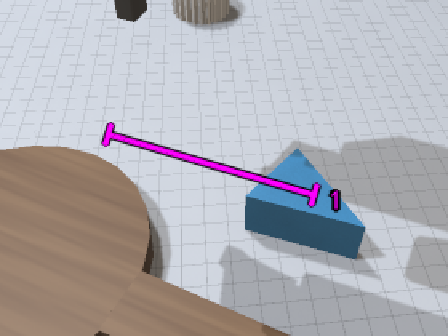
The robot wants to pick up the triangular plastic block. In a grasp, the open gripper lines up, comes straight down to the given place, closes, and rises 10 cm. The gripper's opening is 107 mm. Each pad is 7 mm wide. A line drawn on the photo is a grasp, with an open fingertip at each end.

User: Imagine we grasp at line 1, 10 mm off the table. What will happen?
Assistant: A finger hits the triangular plastic block on the way in.
